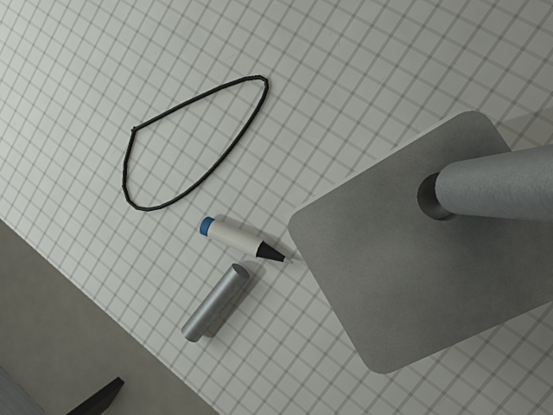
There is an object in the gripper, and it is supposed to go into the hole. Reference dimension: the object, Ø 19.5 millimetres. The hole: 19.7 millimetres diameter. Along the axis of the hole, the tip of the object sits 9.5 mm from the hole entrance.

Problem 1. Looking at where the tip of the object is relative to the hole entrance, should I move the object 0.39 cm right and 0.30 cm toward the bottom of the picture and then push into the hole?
Not yet. That move goes the wrong way. Swing the object's tail end 16° left, pivoting on its tip. Move the object 0.39 cm left and 0.30 cm toward the bottom of the picture. Then push it straight in.

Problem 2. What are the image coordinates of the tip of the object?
(461, 187)

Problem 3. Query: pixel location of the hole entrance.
(443, 196)

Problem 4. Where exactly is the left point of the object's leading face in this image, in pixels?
(435, 187)

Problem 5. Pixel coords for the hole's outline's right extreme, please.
(470, 196)

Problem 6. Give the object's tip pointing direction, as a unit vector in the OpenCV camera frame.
[-0.03, -0.02, 1.00]

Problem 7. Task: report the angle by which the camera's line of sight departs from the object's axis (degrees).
30

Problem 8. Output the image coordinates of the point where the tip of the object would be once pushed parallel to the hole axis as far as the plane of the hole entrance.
(454, 188)

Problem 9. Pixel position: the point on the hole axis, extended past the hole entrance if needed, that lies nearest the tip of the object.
(449, 196)
